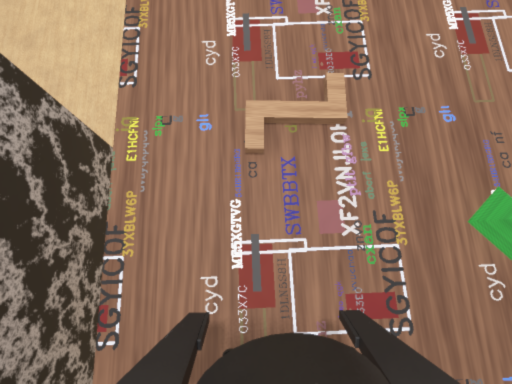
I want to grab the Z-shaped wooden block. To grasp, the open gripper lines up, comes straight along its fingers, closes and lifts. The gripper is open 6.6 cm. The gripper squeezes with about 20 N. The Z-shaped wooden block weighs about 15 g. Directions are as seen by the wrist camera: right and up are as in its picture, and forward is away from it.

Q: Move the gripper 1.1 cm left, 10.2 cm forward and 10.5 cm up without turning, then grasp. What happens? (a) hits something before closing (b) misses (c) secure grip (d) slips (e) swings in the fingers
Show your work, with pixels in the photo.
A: Open fingertips: [216, 144] and [292, 143]
Their height above the table: 0.3 cm
Way in: clear.
The fingers overlap it by 0.9 cm from their tips.
Width at the pads: 1.5 cm
Once gripped, the pads press on it head-on.
Weight: about 15 g
Center of mass: [295, 112]
The pads can hold that.
Answer: c
